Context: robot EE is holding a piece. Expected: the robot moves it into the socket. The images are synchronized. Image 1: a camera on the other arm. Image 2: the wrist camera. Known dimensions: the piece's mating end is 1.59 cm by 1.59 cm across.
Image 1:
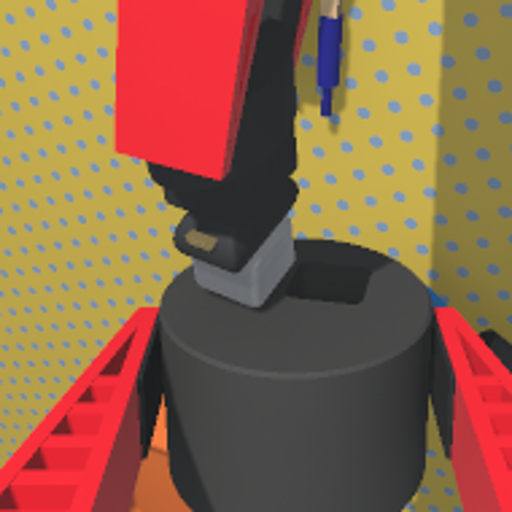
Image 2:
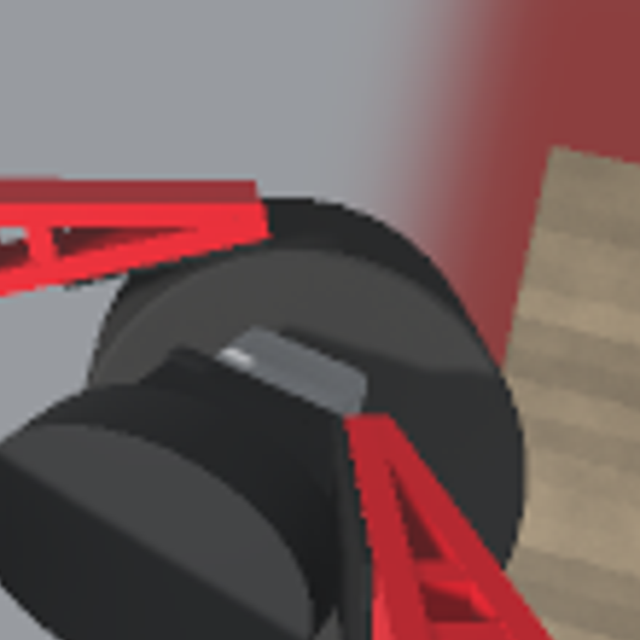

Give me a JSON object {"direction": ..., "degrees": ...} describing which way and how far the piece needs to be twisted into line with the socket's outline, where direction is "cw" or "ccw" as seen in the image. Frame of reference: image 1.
{"direction": "ccw", "degrees": 17}
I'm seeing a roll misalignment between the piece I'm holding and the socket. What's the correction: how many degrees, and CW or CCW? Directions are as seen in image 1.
17° CCW
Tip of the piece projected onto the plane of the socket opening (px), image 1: x=247, y=293
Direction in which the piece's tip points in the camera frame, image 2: [0.35, -0.07, 0.94]
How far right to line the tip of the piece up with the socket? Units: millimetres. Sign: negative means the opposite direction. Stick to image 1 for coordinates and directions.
17.5
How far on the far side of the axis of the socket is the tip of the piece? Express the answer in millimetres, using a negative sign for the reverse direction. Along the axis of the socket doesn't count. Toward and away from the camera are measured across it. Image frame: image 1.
-4.2
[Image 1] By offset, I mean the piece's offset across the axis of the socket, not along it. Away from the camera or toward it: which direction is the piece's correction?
Away from the camera.
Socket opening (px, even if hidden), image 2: x=353, y=525
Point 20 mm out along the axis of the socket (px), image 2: x=367, y=588
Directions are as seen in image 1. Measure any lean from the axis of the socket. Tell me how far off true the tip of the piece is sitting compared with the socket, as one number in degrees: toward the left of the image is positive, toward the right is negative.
-4°
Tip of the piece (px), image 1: x=246, y=271
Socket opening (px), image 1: x=329, y=282
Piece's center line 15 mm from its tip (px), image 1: x=238, y=218
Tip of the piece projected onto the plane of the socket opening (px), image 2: x=289, y=396
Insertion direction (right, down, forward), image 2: [0.02, -0.07, 1.00]
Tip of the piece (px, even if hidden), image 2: x=290, y=407
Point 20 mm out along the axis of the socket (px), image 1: x=329, y=195
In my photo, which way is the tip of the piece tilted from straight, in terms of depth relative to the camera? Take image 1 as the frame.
Away from the camera
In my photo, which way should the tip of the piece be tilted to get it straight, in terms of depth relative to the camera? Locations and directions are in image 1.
Toward the camera
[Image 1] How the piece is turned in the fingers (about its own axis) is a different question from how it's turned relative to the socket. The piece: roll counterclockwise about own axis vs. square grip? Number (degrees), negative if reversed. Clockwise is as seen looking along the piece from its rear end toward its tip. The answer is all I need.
-19
